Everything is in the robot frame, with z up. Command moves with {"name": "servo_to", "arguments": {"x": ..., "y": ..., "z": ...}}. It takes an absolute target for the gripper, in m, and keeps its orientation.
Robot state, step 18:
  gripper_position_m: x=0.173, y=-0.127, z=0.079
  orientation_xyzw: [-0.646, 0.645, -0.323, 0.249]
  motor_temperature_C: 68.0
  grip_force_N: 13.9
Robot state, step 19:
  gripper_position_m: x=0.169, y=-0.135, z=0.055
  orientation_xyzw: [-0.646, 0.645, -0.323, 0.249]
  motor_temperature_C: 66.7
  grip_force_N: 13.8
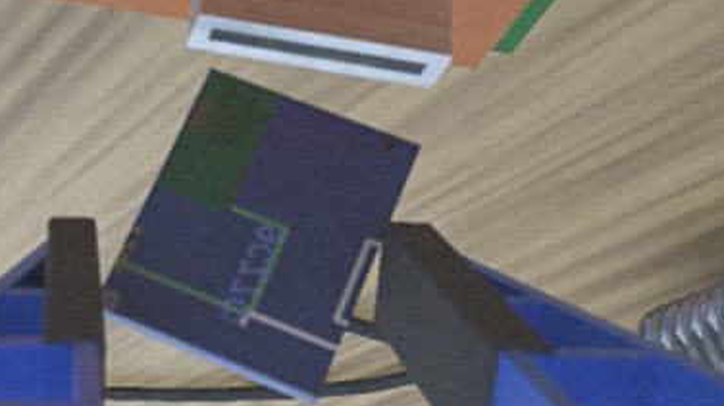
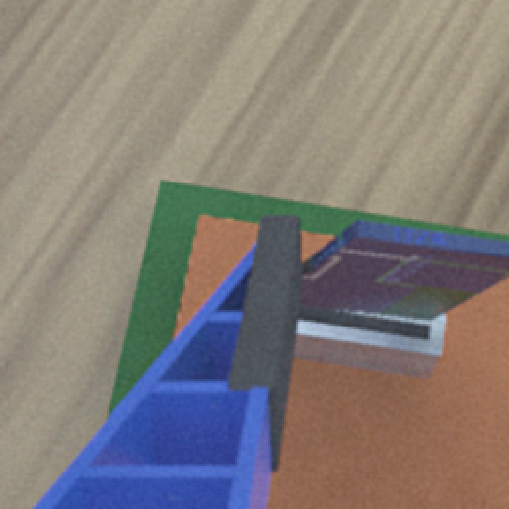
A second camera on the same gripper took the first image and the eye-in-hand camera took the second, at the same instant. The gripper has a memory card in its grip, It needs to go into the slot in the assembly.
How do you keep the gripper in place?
{"name": "servo_to", "arguments": {"x": 0.169, "y": -0.135, "z": 0.055}}
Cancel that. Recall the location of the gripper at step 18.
x=0.173, y=-0.127, z=0.079
